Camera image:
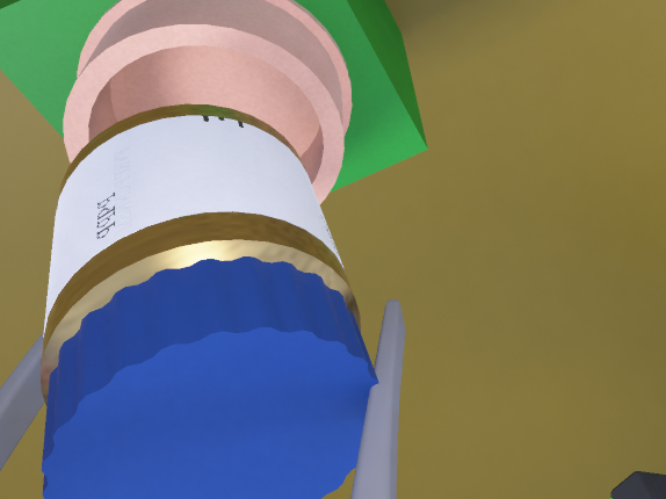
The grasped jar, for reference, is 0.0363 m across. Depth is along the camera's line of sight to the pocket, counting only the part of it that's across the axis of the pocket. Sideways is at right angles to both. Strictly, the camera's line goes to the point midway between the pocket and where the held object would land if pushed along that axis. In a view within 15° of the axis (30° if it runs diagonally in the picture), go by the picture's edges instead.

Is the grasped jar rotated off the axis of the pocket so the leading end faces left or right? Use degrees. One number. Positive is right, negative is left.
-11.0

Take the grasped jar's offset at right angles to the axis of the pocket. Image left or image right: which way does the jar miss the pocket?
Image left

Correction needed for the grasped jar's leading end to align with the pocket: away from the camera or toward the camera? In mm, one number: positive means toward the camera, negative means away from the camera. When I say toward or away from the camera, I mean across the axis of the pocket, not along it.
0

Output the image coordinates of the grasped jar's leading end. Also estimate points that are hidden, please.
[191, 199]

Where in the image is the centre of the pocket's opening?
[211, 145]

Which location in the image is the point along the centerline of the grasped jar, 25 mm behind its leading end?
[206, 298]

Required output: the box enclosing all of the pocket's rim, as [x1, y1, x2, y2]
[88, 45, 322, 230]

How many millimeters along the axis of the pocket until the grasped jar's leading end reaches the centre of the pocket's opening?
18 mm

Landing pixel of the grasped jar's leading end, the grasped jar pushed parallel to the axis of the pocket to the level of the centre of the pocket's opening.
[205, 141]
